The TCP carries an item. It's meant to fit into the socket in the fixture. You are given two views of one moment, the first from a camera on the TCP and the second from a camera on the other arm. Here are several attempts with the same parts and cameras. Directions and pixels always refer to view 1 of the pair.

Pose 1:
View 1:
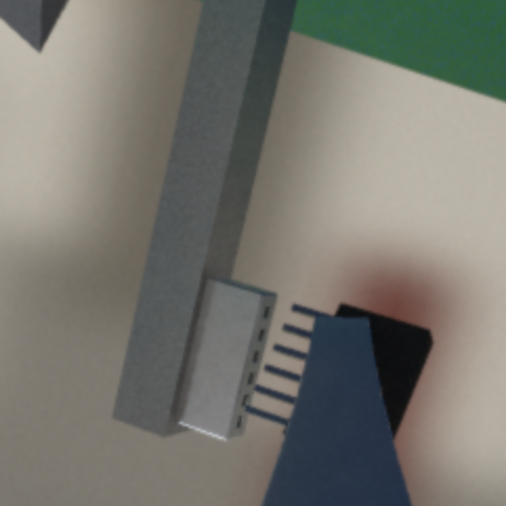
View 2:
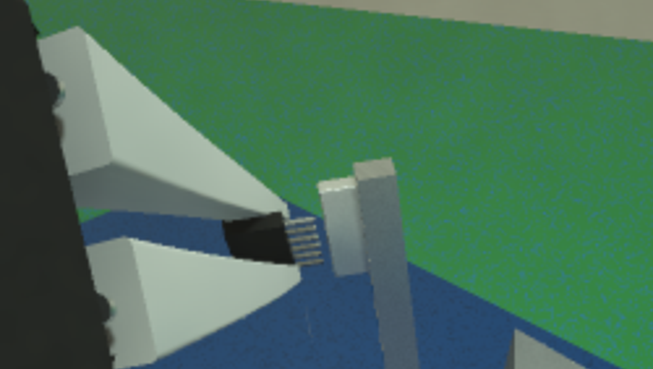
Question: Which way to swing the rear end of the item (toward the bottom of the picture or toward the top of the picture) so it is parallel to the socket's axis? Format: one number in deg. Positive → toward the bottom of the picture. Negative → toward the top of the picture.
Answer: 0
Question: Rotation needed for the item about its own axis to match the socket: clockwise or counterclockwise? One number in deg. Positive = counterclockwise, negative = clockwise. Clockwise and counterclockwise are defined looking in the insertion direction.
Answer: +27
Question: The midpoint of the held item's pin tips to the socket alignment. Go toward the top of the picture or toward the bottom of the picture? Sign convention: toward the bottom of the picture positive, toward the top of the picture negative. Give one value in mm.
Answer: +2.2
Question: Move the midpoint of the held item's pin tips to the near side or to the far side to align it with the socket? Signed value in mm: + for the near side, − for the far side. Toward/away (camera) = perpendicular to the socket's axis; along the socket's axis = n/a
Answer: -0.6
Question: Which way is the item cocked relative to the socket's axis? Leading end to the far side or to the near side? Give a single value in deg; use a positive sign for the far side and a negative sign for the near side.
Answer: 0
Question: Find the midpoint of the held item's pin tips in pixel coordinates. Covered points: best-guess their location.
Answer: [269, 357]
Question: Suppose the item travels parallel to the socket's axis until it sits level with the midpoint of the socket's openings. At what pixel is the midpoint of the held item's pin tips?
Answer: [256, 353]

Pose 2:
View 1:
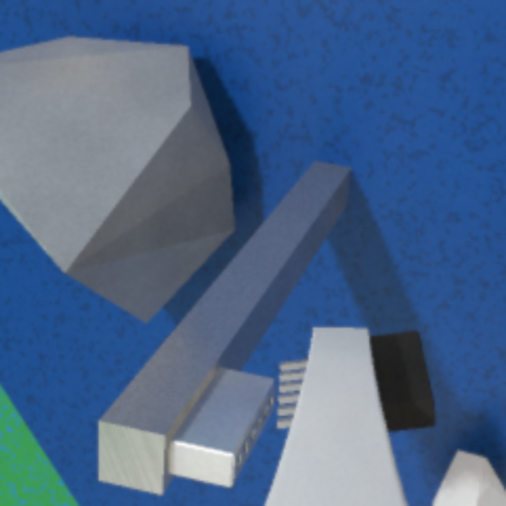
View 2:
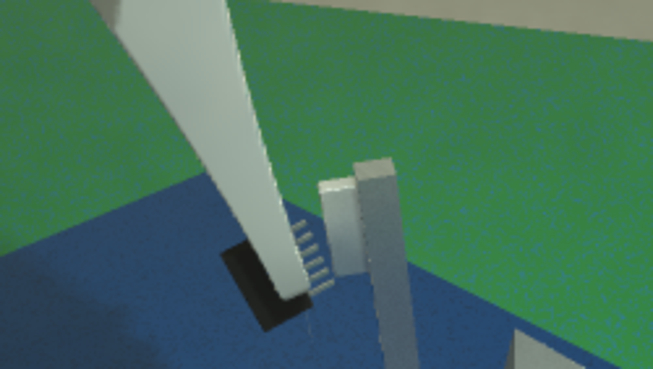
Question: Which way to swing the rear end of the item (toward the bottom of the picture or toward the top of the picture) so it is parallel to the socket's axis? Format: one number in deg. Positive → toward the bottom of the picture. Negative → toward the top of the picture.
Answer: +19
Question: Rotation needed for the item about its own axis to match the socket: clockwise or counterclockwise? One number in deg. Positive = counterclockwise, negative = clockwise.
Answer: 0
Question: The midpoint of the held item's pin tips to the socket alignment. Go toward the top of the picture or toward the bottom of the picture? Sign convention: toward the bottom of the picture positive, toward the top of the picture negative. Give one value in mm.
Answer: +6.1
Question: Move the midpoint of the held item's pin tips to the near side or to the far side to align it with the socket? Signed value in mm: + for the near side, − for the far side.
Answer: -0.8
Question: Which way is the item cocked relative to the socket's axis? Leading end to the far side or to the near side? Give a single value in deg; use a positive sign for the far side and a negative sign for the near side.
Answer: -4
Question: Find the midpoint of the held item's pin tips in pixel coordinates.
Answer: [279, 393]
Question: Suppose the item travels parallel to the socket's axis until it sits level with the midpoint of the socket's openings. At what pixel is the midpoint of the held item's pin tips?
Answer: [263, 390]

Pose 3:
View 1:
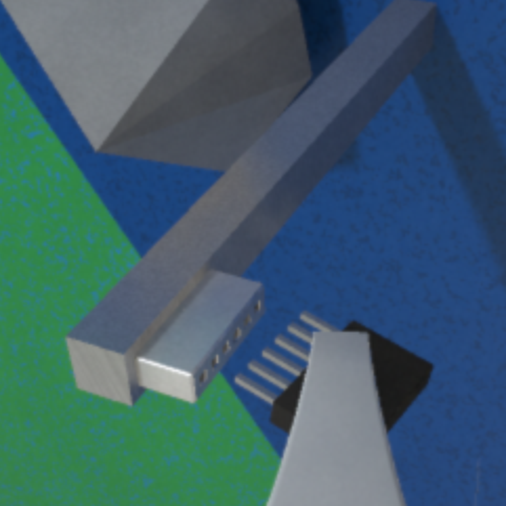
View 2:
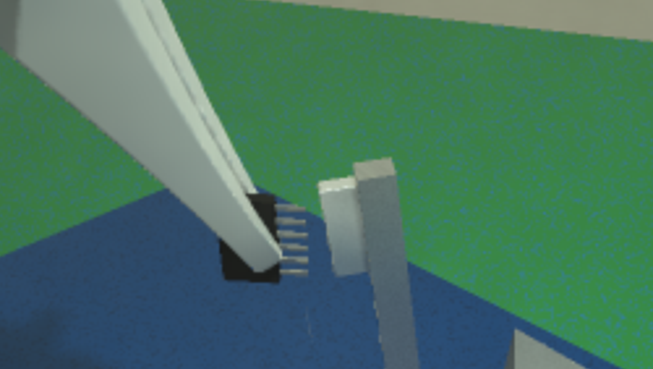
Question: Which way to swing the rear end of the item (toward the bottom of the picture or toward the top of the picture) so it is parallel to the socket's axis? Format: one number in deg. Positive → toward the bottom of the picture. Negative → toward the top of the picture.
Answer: -13
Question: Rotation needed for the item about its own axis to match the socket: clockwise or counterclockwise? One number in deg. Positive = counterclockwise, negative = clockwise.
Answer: 0
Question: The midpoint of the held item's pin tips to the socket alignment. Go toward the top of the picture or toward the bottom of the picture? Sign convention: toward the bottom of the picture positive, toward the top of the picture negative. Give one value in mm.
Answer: +1.3
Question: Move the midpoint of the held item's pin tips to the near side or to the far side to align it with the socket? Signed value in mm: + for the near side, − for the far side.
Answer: +2.2
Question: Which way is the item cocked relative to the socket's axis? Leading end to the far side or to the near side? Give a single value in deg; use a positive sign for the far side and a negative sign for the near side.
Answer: -1
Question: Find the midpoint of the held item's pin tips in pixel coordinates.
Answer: [271, 344]
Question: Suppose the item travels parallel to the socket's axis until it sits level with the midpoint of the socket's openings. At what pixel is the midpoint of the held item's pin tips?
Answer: [239, 335]

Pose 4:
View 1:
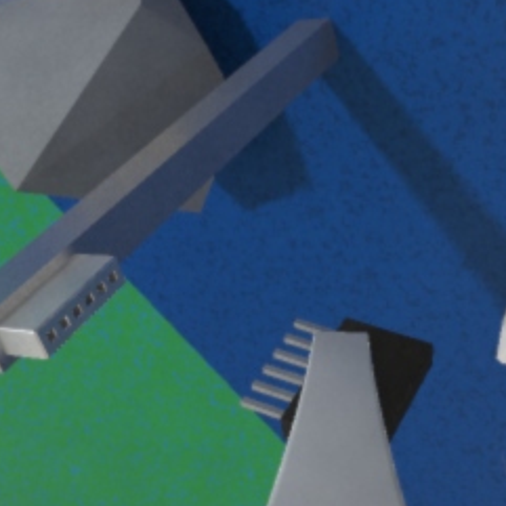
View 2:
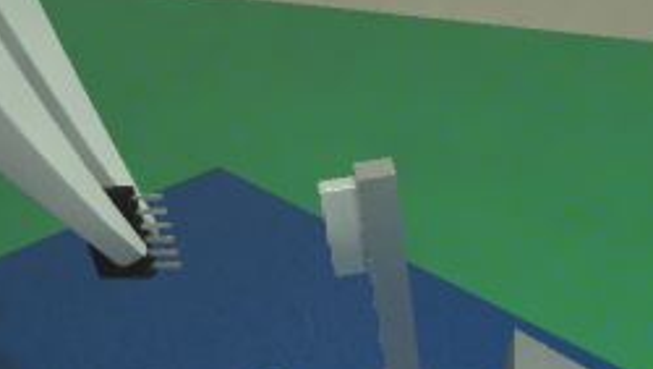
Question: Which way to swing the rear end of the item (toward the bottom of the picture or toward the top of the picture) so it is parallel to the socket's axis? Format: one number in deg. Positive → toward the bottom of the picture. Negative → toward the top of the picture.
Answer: -12
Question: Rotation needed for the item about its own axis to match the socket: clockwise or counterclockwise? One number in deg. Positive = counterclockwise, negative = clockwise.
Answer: -6
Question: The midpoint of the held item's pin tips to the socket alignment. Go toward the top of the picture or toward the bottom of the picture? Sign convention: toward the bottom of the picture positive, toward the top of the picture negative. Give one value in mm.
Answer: -5.9
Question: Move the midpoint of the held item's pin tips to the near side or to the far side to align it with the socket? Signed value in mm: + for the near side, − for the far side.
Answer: -0.6
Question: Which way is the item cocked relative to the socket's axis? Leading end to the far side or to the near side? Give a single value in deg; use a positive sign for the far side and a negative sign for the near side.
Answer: -9
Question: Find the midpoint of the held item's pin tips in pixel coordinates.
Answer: [270, 360]
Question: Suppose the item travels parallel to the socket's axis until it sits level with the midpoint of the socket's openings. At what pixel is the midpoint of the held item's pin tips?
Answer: [78, 340]
